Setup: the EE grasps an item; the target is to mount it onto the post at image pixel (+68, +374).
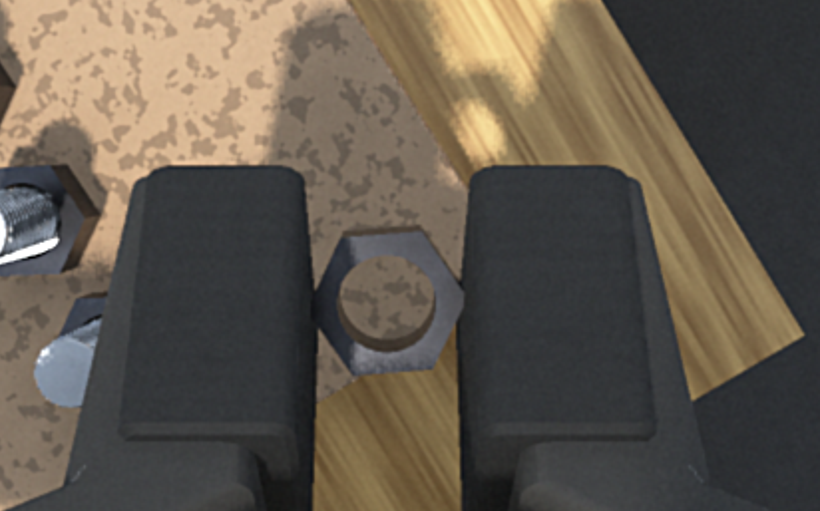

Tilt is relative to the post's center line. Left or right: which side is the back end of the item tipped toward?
Right
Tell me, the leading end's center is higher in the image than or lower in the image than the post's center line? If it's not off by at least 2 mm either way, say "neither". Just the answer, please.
higher
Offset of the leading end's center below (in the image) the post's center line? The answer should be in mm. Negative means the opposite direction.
-7.8
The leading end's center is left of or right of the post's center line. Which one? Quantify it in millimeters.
right, 26.6 mm
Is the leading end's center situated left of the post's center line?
no
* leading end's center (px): (387, 293)
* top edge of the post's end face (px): (66, 339)
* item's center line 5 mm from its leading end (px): (386, 304)
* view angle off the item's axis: 8°
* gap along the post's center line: 7.5 mm
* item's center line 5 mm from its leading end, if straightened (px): (381, 302)
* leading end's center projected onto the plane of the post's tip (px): (395, 281)
